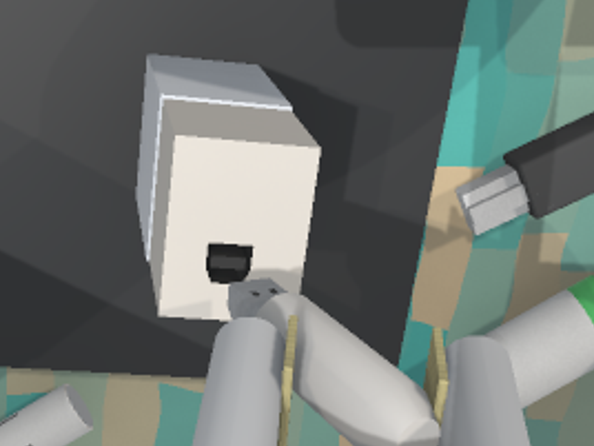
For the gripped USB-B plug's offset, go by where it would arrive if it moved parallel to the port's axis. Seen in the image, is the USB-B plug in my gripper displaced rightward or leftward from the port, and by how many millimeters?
Rightward, 1 mm
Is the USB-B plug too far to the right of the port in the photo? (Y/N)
Y
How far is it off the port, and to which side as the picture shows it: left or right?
1 mm to the right
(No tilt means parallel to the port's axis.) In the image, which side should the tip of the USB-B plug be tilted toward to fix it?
Right
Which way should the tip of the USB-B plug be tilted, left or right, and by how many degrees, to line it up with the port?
Right, 17.7 degrees
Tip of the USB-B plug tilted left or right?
Left
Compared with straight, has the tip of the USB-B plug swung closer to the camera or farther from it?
closer
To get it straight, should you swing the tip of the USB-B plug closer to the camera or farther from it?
farther
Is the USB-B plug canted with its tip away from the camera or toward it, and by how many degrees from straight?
Tip toward the camera, 11.9°
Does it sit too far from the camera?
Yes.
